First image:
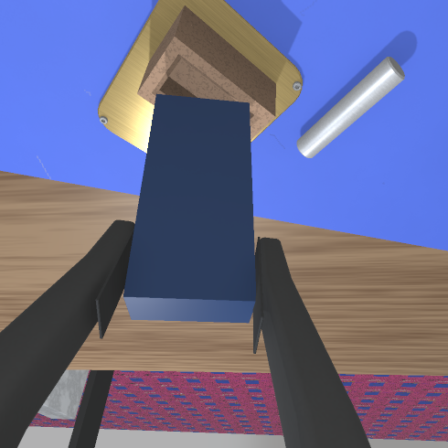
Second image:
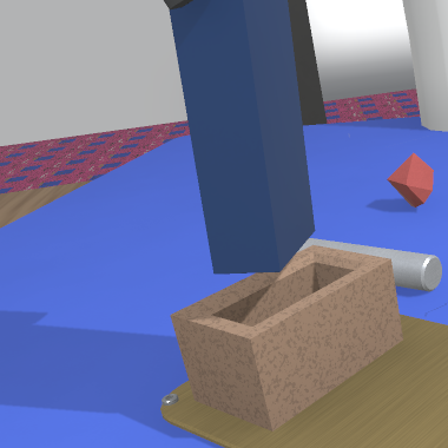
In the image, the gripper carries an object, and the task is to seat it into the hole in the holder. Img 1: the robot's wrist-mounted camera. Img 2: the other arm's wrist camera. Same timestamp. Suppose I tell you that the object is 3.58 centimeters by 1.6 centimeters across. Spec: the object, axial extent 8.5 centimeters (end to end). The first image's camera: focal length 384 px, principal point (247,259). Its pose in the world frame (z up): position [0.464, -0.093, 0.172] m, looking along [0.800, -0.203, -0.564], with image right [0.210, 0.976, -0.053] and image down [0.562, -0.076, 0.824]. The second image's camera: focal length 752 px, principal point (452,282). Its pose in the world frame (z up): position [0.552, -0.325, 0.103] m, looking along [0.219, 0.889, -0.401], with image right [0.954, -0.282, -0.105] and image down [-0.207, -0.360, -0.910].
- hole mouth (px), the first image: (207,105)
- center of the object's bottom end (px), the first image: (203,115)
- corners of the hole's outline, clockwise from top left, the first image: (180,61), (254,117), (229,142), (158,92)
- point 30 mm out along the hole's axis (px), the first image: (198,152)
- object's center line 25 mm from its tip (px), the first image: (200,160)
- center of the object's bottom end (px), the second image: (268,250)
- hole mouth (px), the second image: (286,285)
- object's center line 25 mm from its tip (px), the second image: (255,153)
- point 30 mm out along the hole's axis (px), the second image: (262,175)
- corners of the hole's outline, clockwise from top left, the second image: (207,308), (313,255), (358,264), (253,321)
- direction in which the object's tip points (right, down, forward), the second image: [0.05, 0.94, 0.33]
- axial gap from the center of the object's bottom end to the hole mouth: 10.3 mm
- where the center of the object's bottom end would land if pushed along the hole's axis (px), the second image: (276,287)
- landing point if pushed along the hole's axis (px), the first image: (205,100)
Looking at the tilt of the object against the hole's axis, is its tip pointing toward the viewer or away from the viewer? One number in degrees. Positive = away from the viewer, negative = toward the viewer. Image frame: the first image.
-2
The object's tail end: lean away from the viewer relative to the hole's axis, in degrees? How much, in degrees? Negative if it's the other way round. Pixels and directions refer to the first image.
2
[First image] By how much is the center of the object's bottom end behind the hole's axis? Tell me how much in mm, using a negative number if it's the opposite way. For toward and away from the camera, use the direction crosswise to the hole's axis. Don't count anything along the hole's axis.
-2.2
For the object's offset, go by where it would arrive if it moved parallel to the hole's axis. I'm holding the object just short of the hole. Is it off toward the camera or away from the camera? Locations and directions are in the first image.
It's off toward the camera.
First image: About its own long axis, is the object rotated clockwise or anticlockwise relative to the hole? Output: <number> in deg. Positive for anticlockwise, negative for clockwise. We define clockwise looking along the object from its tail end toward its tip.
33
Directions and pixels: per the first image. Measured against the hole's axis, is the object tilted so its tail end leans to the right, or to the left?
right
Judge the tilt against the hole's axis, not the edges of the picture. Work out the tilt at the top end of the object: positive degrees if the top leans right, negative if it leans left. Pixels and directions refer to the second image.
+4°
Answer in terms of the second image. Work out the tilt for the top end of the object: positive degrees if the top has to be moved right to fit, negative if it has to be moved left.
-4°
